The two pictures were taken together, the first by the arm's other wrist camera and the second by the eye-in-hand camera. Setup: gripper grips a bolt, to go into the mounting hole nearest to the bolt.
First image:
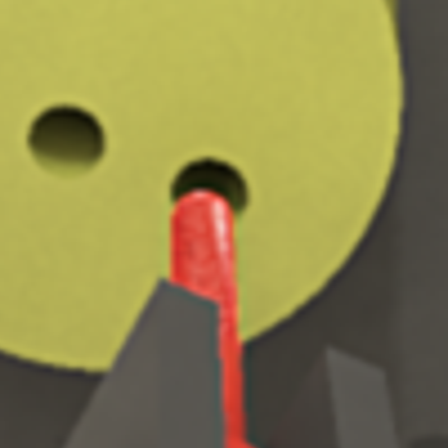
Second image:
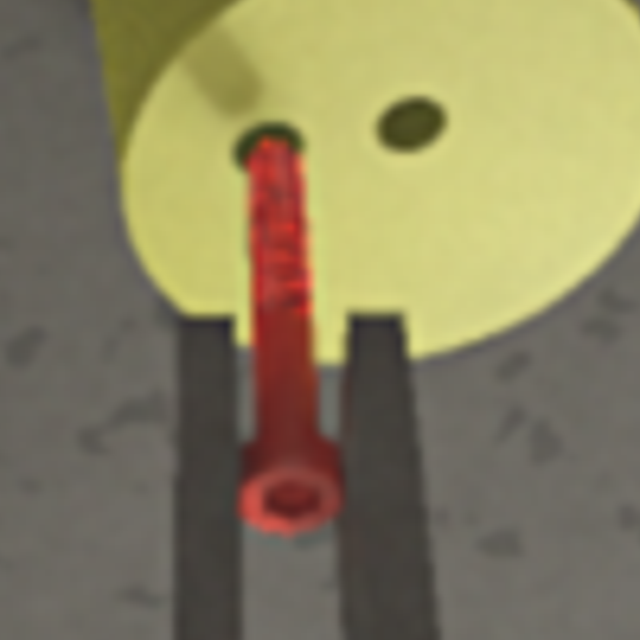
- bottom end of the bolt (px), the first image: [201, 220]
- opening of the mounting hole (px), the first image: [209, 194]
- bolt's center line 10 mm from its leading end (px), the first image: [203, 287]
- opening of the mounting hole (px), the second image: [269, 149]
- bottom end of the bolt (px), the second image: [275, 165]
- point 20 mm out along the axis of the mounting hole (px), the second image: [310, 319]
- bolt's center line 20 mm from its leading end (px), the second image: [283, 331]
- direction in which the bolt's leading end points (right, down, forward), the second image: [0.00, -0.65, 0.76]
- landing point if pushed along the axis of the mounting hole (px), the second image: [268, 141]
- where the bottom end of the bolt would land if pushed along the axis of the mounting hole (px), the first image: [204, 205]
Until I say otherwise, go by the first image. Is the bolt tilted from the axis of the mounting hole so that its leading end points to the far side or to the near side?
near side
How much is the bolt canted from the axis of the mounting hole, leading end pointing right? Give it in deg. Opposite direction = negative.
-6.6
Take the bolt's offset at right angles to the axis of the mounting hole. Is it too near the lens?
No
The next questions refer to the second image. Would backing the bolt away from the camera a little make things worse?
No
